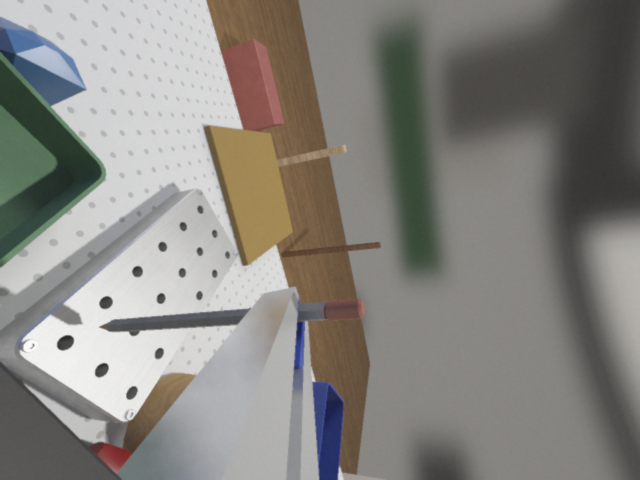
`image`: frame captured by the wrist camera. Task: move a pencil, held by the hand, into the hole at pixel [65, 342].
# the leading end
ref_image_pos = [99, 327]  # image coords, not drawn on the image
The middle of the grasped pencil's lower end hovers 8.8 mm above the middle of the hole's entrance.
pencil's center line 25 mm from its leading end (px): [132, 324]
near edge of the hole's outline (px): [56, 342]
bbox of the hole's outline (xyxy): [56, 334, 74, 350]
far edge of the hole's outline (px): [74, 342]
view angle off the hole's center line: 30°
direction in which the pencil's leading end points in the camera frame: [-0.93, 0.15, 0.32]
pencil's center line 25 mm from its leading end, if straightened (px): [133, 326]
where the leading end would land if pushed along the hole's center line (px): [88, 327]
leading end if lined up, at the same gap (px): [77, 342]

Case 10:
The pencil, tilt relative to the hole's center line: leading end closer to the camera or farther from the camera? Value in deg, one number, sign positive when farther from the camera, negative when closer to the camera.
1

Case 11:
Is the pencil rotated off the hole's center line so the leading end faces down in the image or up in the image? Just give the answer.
down

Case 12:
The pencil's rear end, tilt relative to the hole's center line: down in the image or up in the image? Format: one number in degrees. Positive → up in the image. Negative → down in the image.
2

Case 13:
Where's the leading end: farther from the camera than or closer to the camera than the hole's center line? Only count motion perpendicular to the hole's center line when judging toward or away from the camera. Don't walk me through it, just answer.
farther

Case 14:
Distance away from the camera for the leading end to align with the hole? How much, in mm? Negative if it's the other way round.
-8.8

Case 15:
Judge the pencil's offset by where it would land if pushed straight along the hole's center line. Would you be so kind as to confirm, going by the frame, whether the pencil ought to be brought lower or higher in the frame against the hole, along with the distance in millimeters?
Lower, 7.8 mm

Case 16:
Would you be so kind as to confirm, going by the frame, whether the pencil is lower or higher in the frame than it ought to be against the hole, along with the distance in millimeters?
Higher, 7.8 mm
